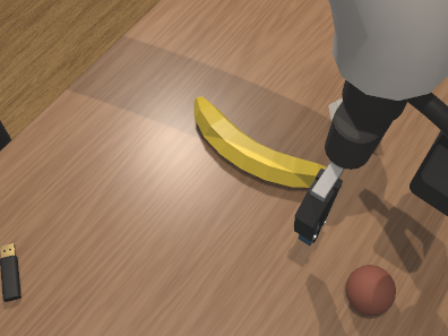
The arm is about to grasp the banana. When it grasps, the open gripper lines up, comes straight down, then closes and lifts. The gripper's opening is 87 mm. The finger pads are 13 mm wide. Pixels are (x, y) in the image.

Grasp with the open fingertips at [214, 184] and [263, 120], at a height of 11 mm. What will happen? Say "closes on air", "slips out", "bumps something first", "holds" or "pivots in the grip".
holds
